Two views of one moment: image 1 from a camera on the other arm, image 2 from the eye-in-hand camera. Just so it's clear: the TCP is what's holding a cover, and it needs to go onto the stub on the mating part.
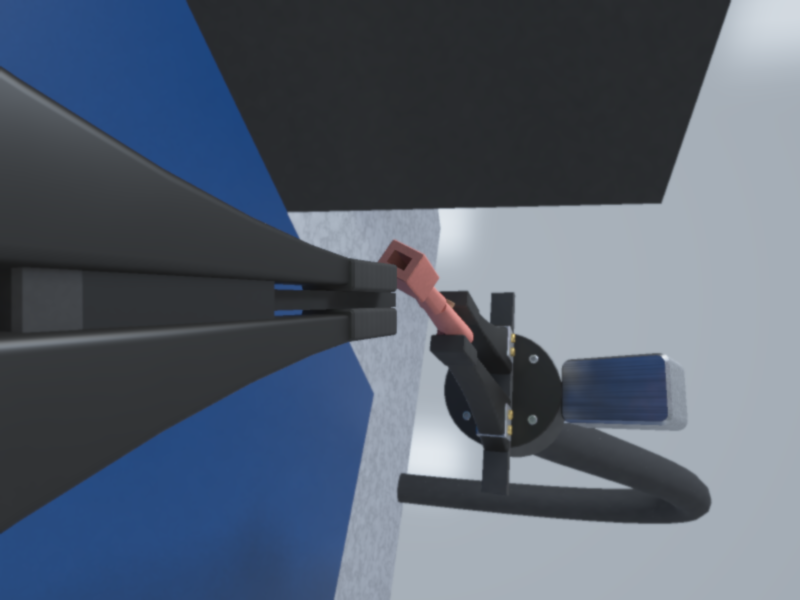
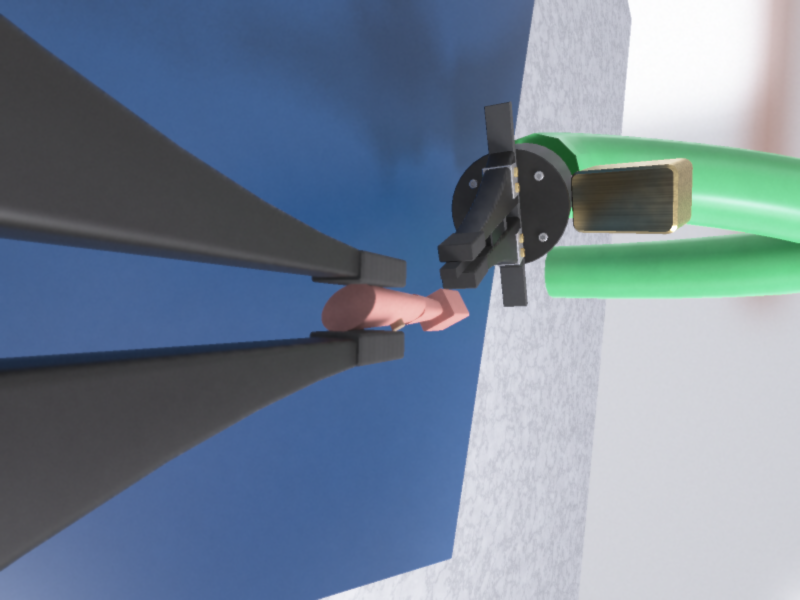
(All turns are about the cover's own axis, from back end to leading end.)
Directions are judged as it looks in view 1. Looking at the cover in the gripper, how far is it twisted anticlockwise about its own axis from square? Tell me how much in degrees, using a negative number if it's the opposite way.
-29.3

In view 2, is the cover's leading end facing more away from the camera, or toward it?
Away
